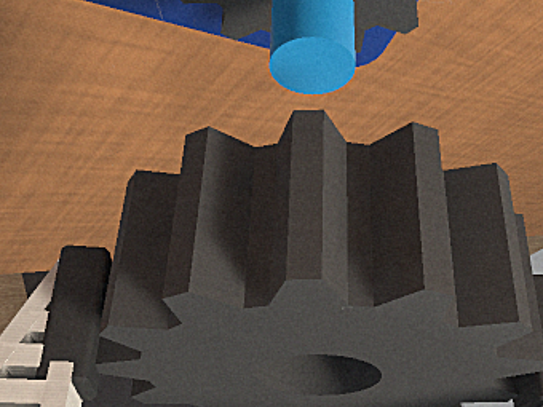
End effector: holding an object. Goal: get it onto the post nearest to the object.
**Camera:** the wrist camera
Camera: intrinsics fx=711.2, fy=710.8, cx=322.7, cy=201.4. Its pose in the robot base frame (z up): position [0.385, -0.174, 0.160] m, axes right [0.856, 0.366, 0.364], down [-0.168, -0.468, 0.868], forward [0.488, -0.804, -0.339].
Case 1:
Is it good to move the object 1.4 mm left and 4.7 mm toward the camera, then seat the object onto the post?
No. Tilt the object's tail end 2.2° away from the camera, pivoting on its leading end. Then make that move, and guide it straight on.
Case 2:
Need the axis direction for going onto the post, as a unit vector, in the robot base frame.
[0.39, 0.00, -0.92]
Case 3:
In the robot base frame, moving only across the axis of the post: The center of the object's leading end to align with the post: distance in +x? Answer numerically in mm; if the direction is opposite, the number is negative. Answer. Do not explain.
-2.8
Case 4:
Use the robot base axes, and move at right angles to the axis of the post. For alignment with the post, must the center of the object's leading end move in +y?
yes
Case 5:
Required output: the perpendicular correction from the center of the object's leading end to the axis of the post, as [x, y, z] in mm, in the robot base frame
[-2.8, 3.9, -1.2]
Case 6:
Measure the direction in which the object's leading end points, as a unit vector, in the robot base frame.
[0.41, -0.03, -0.91]
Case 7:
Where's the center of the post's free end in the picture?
[312, 67]
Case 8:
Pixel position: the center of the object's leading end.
[321, 235]
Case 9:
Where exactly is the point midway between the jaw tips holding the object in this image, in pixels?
[318, 273]
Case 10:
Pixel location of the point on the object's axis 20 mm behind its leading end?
[319, 367]
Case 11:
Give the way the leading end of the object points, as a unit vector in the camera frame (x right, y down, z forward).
[0.01, -0.85, 0.53]
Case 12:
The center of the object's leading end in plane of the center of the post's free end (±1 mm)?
no
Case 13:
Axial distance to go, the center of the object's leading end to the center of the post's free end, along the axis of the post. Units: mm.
28.1 mm
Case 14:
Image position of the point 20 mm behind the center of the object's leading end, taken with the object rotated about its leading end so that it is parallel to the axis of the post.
[321, 369]
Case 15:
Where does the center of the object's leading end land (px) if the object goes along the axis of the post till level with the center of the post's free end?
[321, 86]
